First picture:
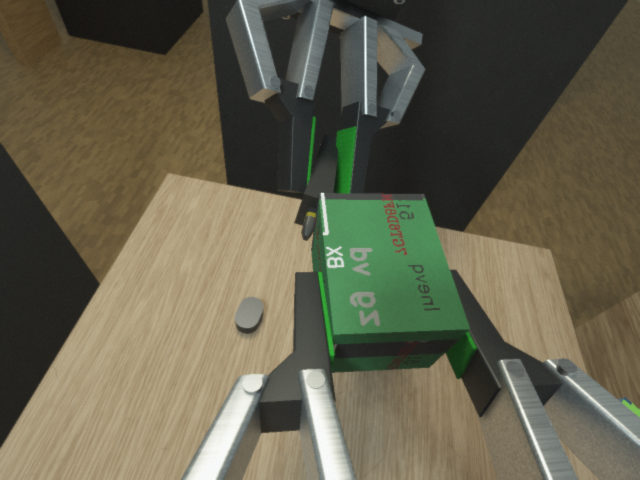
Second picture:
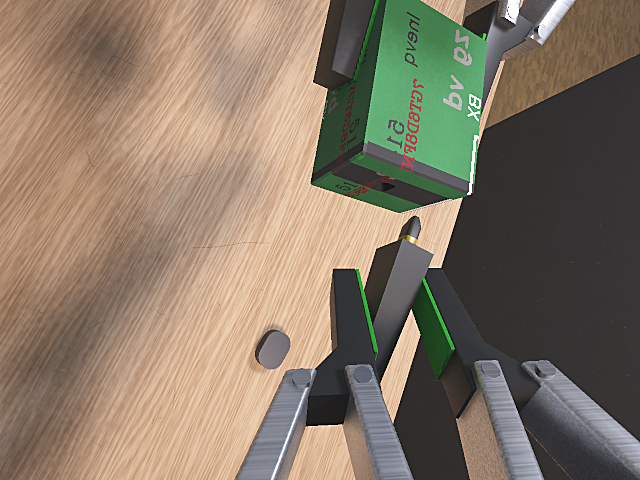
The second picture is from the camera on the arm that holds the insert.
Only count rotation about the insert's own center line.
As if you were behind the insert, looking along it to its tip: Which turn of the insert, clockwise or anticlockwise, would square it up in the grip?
anticlockwise
